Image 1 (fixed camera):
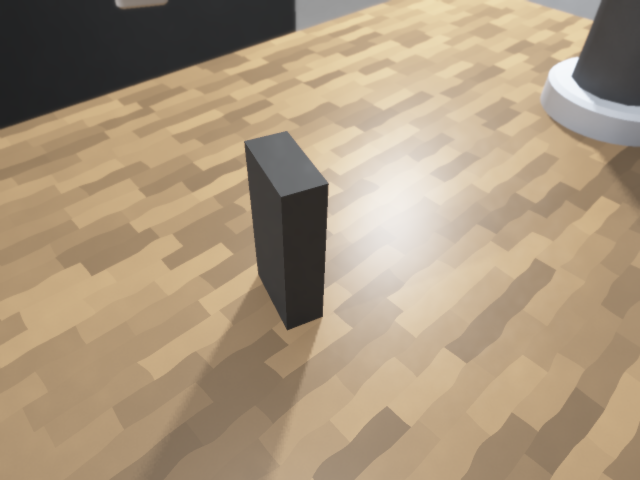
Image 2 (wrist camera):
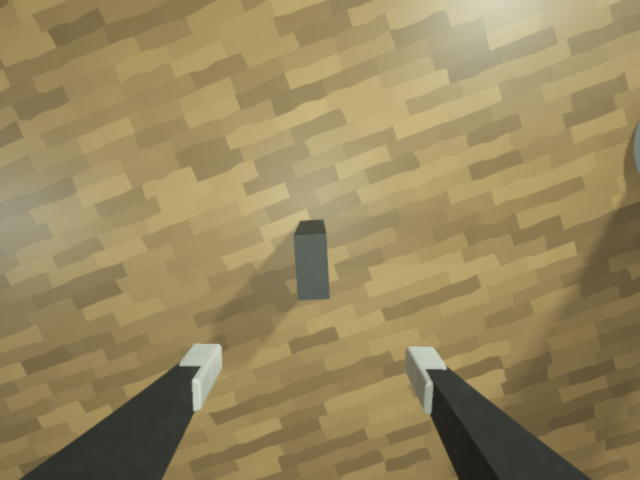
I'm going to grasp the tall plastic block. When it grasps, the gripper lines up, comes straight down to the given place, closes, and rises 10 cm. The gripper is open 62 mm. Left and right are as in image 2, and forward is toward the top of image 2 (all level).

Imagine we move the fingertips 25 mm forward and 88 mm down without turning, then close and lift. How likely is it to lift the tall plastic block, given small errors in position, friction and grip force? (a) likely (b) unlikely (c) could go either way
a

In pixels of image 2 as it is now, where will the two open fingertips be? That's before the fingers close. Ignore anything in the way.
(261, 241) and (368, 243)

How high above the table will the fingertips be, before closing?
42 mm
